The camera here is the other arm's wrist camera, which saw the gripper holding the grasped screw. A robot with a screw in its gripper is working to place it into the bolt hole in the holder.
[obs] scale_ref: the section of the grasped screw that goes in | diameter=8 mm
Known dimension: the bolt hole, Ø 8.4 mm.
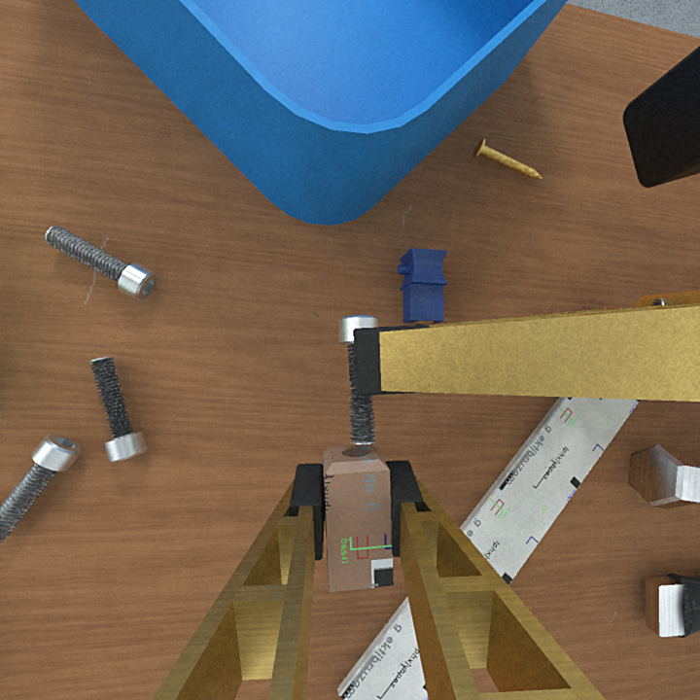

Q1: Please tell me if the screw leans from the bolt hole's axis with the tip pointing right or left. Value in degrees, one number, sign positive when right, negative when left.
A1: 0

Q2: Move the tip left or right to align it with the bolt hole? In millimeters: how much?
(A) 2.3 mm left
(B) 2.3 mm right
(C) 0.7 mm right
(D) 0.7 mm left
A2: A

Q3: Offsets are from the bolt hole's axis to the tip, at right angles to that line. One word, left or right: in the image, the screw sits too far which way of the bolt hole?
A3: right

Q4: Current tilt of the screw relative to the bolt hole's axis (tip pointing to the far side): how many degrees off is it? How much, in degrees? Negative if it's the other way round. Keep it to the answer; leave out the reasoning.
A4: -6

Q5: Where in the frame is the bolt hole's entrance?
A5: (355, 452)

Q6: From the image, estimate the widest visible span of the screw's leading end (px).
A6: 26 px

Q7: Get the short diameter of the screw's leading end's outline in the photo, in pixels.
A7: 5 px

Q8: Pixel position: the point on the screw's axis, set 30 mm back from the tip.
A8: (359, 342)

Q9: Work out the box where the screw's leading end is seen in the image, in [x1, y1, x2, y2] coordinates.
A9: [350, 440, 375, 444]

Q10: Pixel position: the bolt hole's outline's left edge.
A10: (341, 452)

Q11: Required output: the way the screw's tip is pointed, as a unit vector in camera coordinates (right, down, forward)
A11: [0.03, 1.00, -0.07]

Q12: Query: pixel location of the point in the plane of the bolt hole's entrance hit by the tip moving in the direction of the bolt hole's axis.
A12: (363, 452)
